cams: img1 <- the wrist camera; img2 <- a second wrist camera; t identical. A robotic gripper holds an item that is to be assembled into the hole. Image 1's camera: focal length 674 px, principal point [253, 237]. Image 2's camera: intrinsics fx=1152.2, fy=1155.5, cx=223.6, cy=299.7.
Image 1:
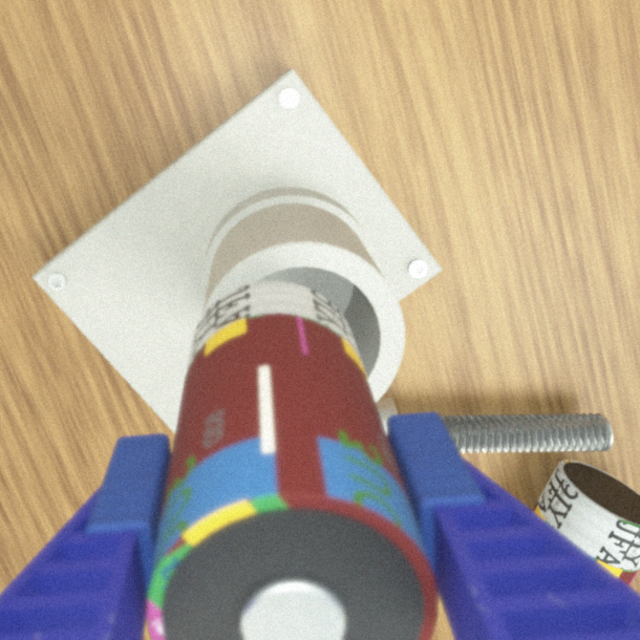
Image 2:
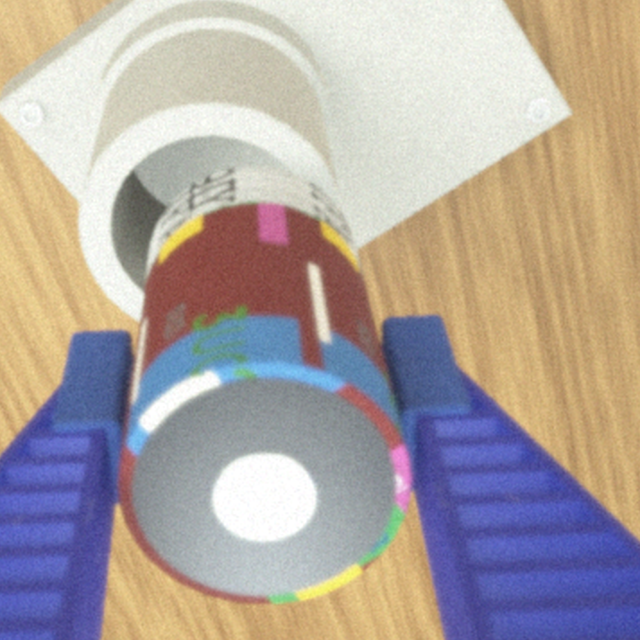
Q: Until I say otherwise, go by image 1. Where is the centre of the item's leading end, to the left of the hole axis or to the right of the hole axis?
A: left
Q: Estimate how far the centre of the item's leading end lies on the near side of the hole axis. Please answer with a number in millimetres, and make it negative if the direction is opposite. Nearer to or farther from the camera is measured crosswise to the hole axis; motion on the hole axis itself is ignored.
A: 1.8
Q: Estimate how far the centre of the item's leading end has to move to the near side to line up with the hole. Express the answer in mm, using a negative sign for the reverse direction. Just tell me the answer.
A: -1.8
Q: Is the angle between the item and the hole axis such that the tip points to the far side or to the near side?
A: near side
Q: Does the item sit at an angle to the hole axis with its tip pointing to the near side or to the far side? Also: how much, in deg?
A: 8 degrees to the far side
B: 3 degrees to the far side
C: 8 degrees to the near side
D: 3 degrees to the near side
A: D
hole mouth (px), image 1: [302, 341]
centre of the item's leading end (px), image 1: [272, 357]
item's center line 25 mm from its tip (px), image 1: [278, 431]
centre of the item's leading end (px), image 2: [252, 263]
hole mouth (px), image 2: [210, 229]
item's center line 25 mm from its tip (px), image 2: [256, 338]
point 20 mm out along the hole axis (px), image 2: [209, 289]
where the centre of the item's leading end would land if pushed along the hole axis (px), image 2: [251, 235]
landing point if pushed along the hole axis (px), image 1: [270, 338]
